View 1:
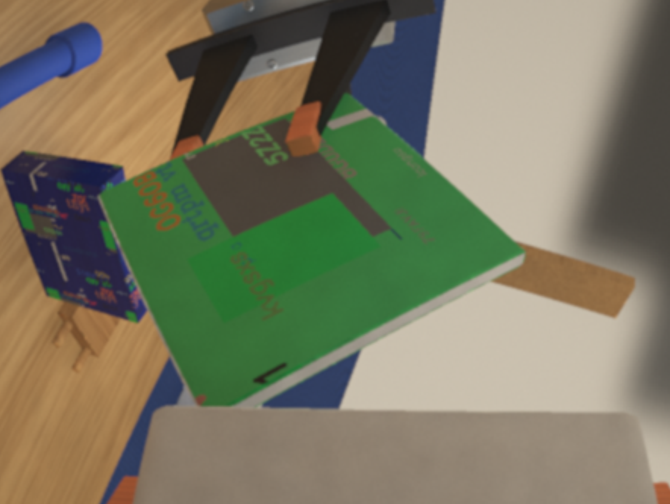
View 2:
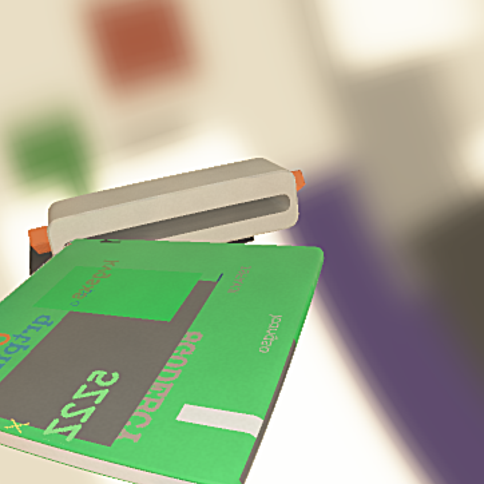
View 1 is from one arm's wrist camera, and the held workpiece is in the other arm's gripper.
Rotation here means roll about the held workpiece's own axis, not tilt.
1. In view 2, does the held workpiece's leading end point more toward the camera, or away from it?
away

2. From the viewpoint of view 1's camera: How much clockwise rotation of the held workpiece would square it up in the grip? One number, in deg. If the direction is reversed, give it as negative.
-18

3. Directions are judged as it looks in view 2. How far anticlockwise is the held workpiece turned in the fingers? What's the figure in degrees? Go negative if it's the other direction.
18

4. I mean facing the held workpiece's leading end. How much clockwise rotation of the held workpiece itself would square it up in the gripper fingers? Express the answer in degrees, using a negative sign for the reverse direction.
-18

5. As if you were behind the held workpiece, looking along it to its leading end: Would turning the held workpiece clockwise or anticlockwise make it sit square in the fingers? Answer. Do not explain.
clockwise

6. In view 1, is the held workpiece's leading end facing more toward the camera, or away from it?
toward
